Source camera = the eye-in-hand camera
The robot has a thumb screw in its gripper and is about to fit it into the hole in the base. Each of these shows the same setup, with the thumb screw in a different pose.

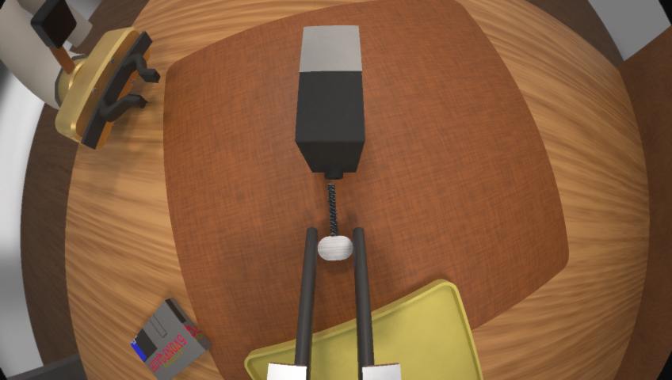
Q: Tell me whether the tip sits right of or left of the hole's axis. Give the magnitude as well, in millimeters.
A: left, 1.7 mm

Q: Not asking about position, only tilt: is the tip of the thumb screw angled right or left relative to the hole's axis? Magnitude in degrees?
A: left, 4 degrees
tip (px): [331, 183]

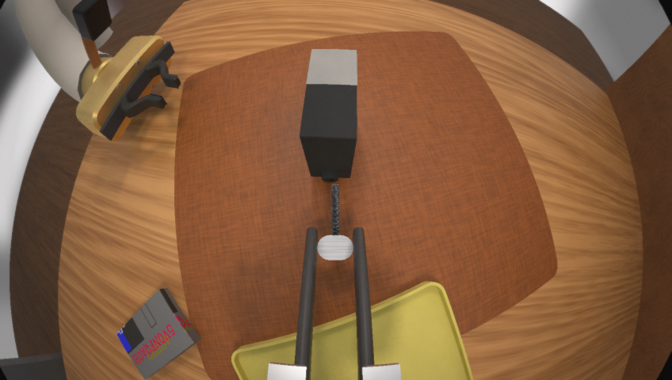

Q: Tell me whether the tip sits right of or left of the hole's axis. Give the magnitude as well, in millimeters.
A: right, 4.2 mm

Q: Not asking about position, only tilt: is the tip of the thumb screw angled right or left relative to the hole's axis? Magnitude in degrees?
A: left, 2 degrees
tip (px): [335, 185]

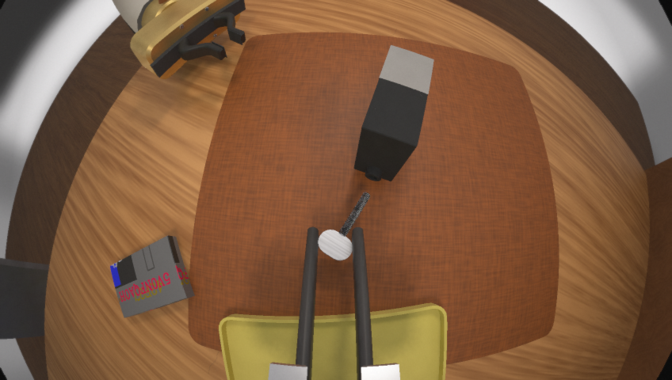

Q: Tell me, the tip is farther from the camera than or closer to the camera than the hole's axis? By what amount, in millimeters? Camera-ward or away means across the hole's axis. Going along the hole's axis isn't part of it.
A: closer, 1.4 mm

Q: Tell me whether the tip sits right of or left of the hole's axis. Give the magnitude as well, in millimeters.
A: right, 0.1 mm

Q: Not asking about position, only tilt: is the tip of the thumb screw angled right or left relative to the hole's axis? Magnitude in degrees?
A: right, 12 degrees
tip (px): [367, 194]
